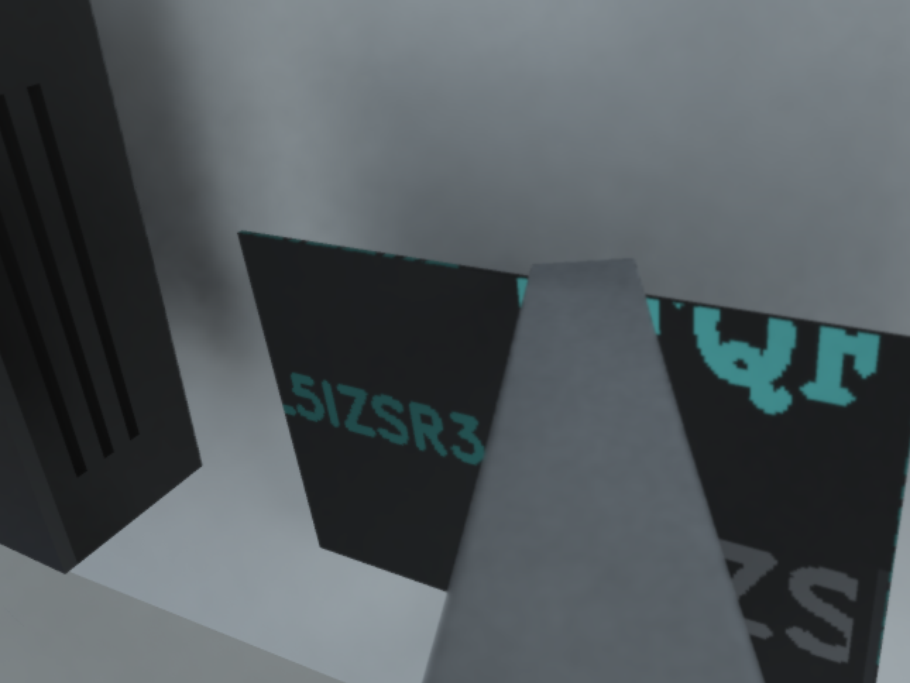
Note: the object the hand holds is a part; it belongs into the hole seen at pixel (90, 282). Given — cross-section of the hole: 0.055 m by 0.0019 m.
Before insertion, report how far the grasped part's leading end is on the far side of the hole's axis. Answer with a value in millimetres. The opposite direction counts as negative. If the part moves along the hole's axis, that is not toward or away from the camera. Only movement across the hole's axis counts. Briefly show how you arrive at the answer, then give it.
Tip at (283, 404), hole at (90, 282)
Gap along the axis ≈ 25.2 mm
Pushed straight in, it lands at (154, 359)
Its miss has a component of 87.5 px away from the camera
Scale that way ≈ 5.27 px/mm
Offset = 87.5 / 5.27 = 16.6 mm
Answer: 16.6

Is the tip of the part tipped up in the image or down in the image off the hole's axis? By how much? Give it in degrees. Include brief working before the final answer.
Tip at (283, 404)
50 mm back along its center line: (587, 485)
If it were straight, that would be at (596, 511)
The difference has a component of 22.8 px up in the image
At about 8.03 px/mm, that's 22.8 / 8.03 = 2.8 mm
Its rear end leans asin(2.8 / 50) = 3° that way, so its tip points down in the image
Answer: Down, 3°

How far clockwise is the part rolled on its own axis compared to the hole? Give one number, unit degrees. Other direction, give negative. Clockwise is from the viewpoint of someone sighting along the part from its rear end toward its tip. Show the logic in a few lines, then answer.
Across its tip, its midline runs from (241, 241) to (319, 538)
Matched to the hole, that would run from (239, 242) to (320, 537)
So it's rolled about 1° clockwise
Answer: 1

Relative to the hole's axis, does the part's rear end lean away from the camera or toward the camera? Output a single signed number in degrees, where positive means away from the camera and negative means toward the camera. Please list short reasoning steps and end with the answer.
If it were straight, the part would be seen about 55° from end-on
It's seen about 48° from end-on
Its rear end leans 55 - 48 = 7° toward the camera, so its tip points away from the camera
Answer: -7
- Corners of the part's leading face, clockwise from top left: (238, 242), (243, 239), (320, 537), (317, 540)
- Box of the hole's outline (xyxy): [27, 87, 138, 438]
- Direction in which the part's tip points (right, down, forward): [-0.88, -0.18, 0.44]
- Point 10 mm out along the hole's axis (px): (143, 299)
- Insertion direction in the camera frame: [-0.90, -0.26, 0.34]
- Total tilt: 8°
